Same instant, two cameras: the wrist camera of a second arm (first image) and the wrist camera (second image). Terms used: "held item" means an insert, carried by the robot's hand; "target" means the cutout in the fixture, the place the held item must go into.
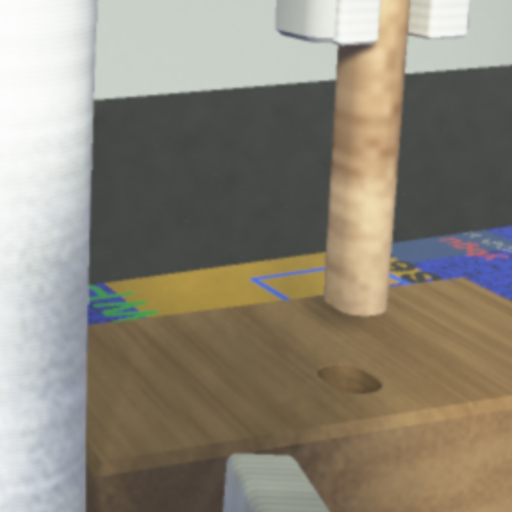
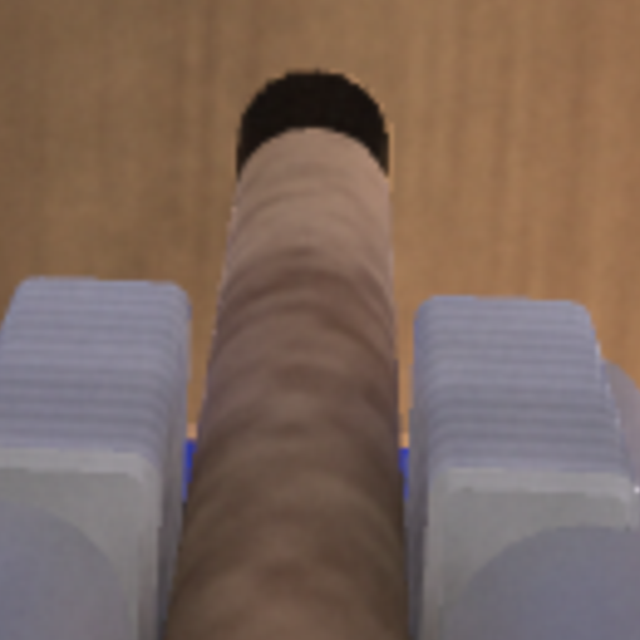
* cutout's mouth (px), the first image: [349, 378]
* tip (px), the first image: [354, 303]
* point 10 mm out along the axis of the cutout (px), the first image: [353, 323]
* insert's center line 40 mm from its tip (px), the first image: [370, 60]
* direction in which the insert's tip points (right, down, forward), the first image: [0.02, 0.94, 0.34]
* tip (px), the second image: [310, 241]
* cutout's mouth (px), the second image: [311, 178]
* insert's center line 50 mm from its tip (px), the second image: [288, 620]
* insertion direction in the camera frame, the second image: [-0.01, -0.17, 0.98]
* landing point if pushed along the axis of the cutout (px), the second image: [313, 176]
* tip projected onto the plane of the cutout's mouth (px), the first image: [349, 378]
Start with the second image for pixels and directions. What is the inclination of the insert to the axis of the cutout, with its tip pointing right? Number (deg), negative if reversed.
0
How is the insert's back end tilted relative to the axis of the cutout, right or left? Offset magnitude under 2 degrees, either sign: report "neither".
neither
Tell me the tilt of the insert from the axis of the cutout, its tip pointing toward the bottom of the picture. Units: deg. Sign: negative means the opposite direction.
0
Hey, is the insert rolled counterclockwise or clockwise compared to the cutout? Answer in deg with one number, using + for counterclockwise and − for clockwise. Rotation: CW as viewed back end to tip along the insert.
0
